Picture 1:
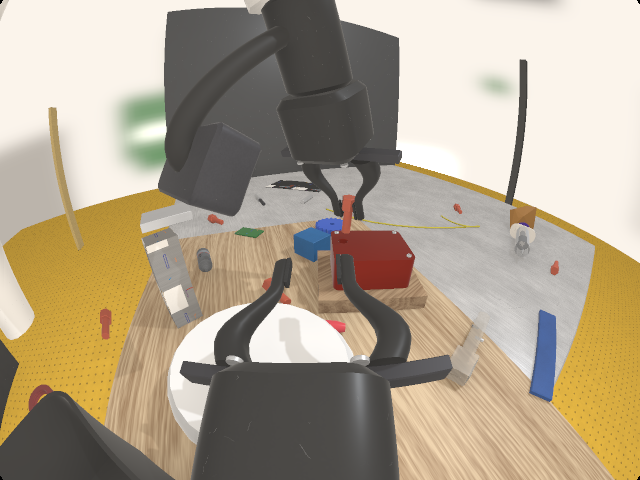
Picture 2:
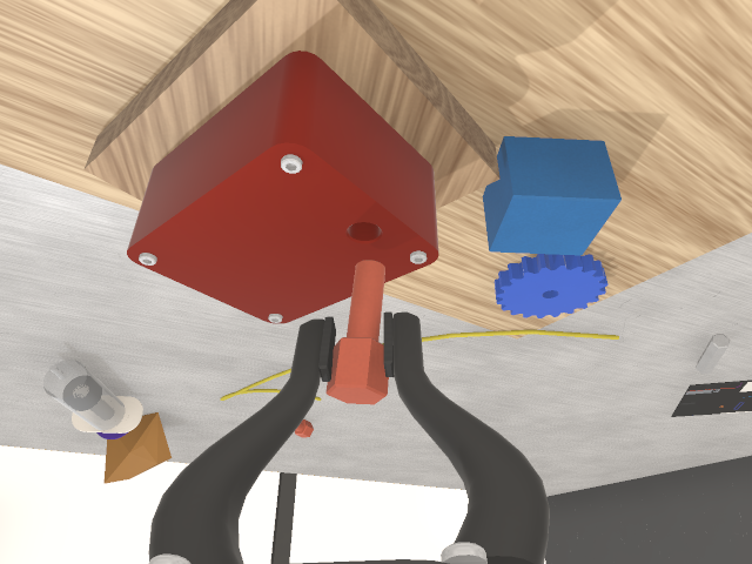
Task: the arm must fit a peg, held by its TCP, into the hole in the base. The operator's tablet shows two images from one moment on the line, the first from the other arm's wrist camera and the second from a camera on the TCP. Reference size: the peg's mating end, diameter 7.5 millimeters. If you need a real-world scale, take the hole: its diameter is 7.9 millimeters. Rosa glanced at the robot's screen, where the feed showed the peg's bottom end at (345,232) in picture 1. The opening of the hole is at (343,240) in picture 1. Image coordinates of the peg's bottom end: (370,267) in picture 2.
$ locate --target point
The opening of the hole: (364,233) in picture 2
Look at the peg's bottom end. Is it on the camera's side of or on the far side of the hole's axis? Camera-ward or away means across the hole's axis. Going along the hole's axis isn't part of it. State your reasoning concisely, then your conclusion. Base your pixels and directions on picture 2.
Picture 2: tip at (370,267), hole at (364,233)
Picture 1: tip at (345,232), hole at (343,240)
Let g be the gap along the axis, d the offset away from picture 2's camera, and s the offset to the right in picture 2
s ≈ 1.8 mm
In picture 2 it looks 8.4 mm out along the axis: 0.81 g + 0.59 d - 0.01 s = 8.4
In picture 1 it looks 1.8 mm across the axis (right is positive): 0.56 d - 0.83 s = 1.8
Solving: g = 6.1 mm, d = 5.9 mm
Answer: far side

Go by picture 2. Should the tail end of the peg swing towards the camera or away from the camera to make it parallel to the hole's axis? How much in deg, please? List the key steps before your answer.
If it were straight, the peg would be seen about 58° from end-on
It's seen about 58° from end-on
Its tail end leans 58 - 58 = 0°
Answer: 0 degrees

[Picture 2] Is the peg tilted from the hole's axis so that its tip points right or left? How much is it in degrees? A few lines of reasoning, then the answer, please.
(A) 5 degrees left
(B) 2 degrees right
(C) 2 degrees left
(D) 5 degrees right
Tip at (370,267)
30 mm back along its center line: (357,382)
If it were straight, that would be at (368,382)
The difference has a component of 10.7 px left
At about 4.54 px/mm, that's 10.7 / 4.54 = 2.4 mm
Its tail end leans asin(2.4 / 30) = 5° that way, so its tip points right
Answer: D
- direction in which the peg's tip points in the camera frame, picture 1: [-0.07, 0.87, 0.49]
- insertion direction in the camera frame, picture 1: [0.00, 0.89, 0.45]
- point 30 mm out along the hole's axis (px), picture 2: (360,345)
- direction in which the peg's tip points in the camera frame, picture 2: [0.09, -0.86, 0.50]
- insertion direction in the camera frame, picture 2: [0.02, -0.86, 0.51]
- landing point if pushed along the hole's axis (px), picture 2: (371,247)
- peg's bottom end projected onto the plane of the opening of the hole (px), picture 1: (345,238)
